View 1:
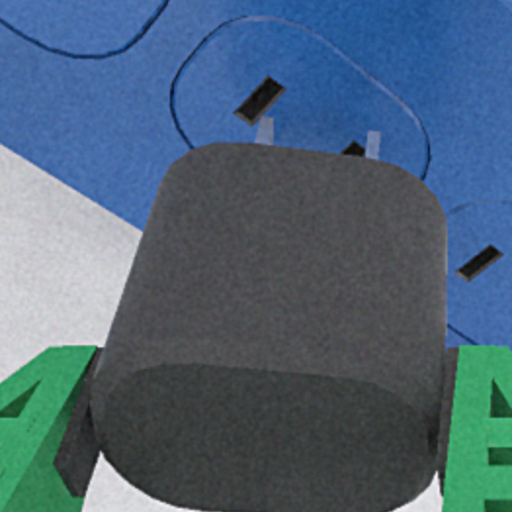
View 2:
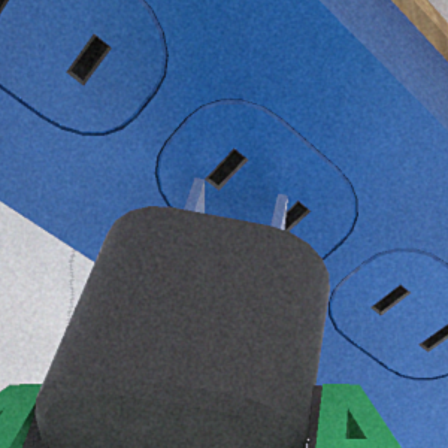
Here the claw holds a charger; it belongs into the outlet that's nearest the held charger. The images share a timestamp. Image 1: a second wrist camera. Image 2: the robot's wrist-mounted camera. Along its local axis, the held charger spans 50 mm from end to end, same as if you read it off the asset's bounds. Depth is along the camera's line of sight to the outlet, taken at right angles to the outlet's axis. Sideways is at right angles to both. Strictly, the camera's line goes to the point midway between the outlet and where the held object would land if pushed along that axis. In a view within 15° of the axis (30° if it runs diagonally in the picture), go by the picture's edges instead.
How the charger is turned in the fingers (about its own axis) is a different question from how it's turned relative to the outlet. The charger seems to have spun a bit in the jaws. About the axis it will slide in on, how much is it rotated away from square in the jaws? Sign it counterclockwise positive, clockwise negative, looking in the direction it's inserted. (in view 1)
-11°
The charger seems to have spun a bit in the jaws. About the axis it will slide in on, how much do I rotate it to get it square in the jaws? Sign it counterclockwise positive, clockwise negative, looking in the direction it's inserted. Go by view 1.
11°
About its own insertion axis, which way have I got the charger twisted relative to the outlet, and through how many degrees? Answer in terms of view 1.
Counterclockwise, through 35 degrees.
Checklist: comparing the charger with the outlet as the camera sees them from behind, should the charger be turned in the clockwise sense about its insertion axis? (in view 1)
Yes
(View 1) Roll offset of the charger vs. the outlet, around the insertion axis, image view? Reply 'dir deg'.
ccw 35
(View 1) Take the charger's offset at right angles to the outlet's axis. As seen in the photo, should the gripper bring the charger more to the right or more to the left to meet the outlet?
It should bring it more to the left.
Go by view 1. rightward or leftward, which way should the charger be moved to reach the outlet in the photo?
leftward
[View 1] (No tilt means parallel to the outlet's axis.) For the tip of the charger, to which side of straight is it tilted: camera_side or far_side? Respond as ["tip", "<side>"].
["tip", "far_side"]
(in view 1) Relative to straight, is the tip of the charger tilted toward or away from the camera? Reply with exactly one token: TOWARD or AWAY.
AWAY
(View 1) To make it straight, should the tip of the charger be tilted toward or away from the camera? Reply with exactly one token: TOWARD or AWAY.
TOWARD
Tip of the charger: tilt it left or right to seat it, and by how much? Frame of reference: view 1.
Right by 2°
